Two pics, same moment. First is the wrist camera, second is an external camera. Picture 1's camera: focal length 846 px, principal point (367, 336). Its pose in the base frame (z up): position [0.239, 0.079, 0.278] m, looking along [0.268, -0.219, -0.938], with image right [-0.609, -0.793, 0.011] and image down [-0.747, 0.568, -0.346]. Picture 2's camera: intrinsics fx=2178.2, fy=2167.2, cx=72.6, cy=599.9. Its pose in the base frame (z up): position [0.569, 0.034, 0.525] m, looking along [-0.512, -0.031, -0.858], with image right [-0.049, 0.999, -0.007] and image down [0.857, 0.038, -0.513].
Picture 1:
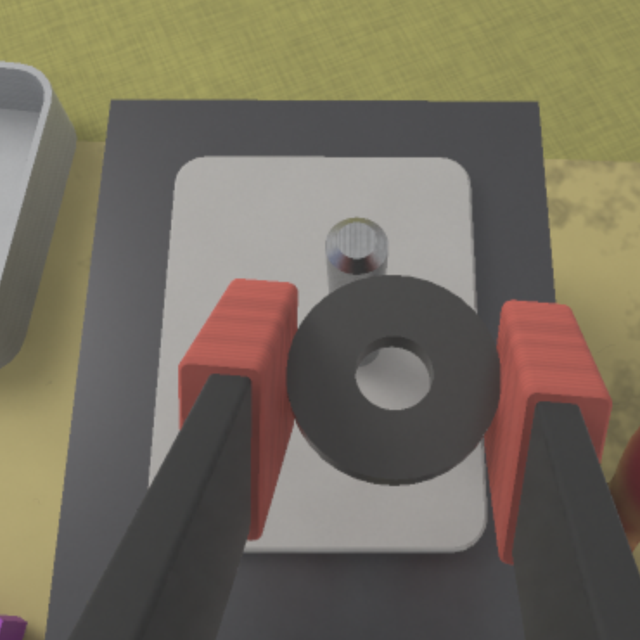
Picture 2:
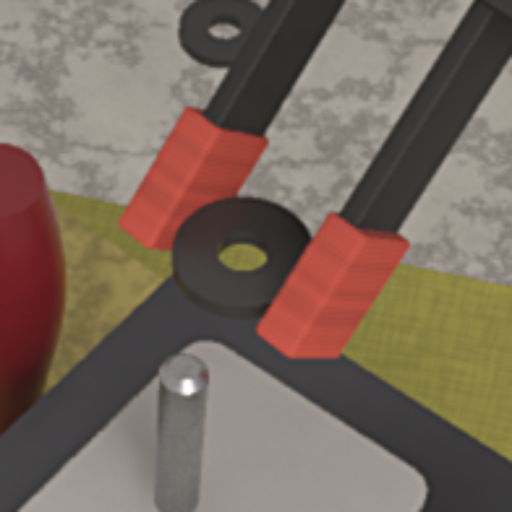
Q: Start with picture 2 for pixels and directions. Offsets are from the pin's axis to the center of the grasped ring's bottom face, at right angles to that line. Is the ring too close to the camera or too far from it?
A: Too far
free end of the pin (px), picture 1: (356, 240)
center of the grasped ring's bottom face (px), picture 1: (392, 382)
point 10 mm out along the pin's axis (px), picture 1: (356, 210)
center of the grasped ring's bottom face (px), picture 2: (242, 264)
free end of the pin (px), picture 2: (184, 368)
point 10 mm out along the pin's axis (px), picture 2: (186, 339)
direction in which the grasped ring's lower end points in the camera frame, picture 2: [0.04, 0.51, 0.86]
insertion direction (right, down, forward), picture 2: [0.01, 0.51, 0.86]
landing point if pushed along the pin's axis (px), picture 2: (240, 282)
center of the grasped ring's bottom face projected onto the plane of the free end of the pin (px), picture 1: (390, 394)

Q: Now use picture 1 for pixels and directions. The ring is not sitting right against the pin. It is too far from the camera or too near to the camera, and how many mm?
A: Too near to the camera, by 25.9 mm.
